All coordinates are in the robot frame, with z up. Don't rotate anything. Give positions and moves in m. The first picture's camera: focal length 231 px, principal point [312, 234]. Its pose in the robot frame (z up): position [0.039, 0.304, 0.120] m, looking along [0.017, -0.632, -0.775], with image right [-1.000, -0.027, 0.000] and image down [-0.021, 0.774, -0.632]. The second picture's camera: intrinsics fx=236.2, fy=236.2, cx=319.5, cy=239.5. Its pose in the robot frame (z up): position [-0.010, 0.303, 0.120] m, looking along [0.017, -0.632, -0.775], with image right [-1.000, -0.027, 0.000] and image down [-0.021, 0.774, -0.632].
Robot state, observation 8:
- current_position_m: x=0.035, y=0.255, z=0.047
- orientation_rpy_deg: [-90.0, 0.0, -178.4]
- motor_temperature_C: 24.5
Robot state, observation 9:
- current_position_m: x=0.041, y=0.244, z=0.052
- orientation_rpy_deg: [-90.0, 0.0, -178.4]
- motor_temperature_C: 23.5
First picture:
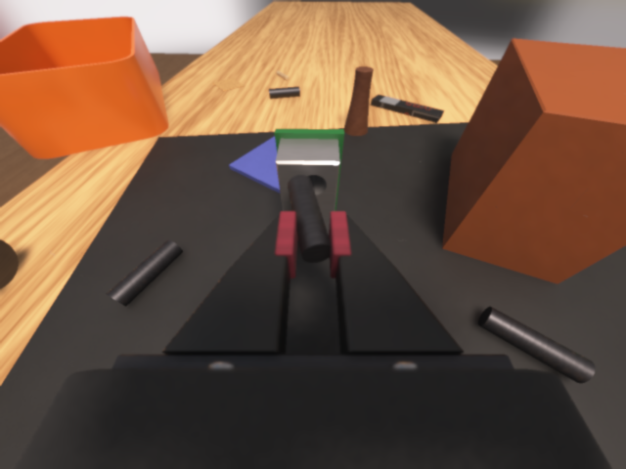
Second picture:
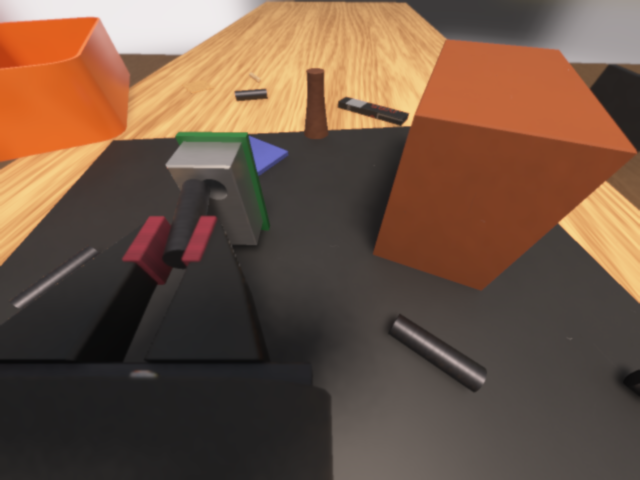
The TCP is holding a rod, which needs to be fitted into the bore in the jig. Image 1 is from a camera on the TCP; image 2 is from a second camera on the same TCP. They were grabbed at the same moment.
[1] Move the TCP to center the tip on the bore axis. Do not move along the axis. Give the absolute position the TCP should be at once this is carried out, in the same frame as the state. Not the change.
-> x=0.035, y=0.244, z=0.050
